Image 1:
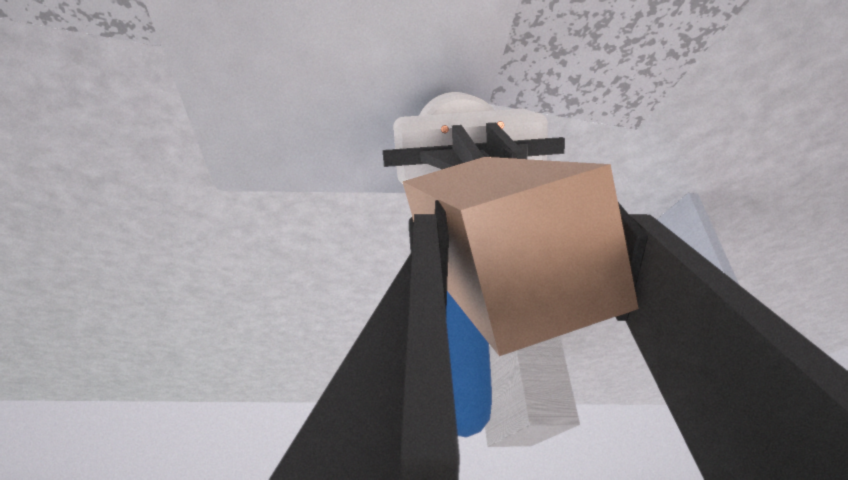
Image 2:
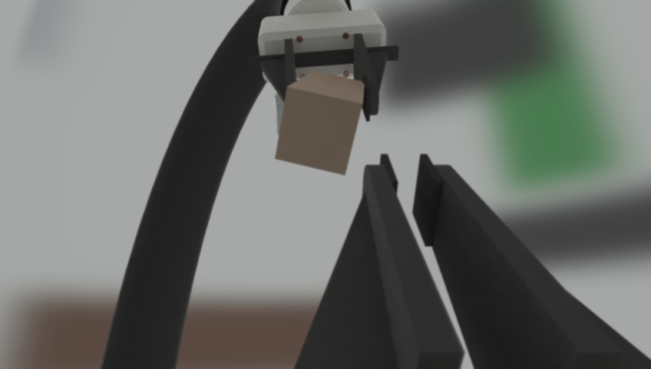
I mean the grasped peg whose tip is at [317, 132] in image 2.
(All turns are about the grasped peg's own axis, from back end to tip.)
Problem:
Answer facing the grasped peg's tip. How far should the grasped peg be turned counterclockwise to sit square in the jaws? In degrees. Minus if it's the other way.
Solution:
16
